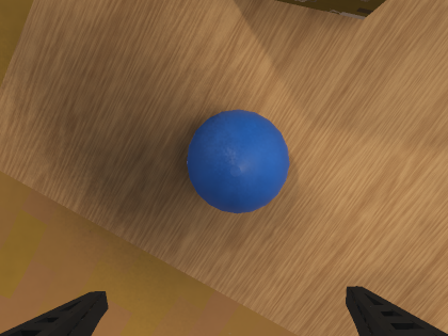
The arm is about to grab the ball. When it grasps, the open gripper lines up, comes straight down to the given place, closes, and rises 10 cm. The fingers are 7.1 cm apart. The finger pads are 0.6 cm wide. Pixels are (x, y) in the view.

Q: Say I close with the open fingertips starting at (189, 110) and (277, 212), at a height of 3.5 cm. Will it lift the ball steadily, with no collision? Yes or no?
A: Yes
